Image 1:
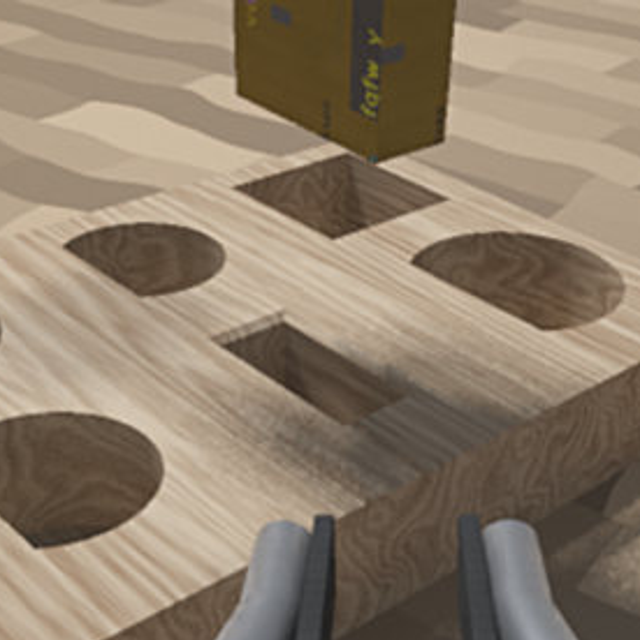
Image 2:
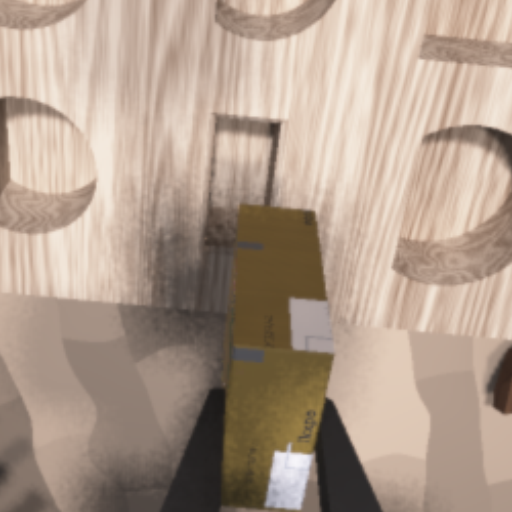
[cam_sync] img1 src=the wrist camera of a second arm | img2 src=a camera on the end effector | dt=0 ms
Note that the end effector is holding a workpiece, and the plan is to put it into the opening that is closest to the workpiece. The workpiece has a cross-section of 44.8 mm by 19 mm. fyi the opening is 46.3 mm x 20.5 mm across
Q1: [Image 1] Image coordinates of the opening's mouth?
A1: (312, 363)
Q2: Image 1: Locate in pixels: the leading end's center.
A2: (337, 119)
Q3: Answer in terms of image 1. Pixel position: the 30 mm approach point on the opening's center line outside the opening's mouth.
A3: (311, 243)
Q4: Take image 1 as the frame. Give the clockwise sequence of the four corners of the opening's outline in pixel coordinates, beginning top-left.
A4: (218, 338), (284, 313), (411, 388), (344, 419)
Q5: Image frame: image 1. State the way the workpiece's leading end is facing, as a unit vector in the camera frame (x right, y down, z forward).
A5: [-0.06, 0.74, 0.66]
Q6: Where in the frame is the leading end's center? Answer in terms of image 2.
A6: (266, 280)
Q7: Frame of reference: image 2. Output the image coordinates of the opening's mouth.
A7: (241, 189)
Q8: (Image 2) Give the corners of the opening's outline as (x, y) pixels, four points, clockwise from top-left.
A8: (215, 119), (281, 125), (263, 253), (204, 248)
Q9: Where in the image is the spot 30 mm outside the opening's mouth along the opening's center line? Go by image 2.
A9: (239, 233)
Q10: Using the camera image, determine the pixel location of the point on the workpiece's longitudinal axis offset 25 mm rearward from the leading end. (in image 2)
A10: (267, 338)
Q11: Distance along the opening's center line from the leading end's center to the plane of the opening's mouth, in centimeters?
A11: 5.5 cm
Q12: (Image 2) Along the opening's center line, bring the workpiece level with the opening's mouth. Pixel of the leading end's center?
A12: (263, 190)
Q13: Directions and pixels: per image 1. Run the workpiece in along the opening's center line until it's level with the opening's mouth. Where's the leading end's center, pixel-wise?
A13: (335, 352)
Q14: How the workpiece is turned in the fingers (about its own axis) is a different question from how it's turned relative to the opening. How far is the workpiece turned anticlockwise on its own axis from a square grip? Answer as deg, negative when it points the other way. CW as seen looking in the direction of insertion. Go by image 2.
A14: 0
